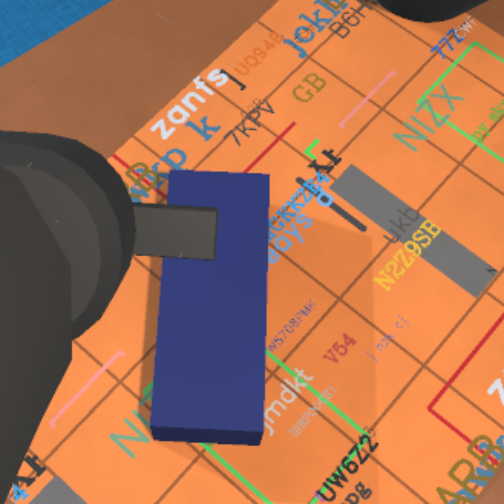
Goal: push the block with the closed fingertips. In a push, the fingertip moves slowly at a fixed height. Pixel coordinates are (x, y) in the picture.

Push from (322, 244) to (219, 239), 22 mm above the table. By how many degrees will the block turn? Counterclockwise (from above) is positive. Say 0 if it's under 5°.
22

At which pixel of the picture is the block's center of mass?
(213, 303)

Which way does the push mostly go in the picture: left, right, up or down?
left
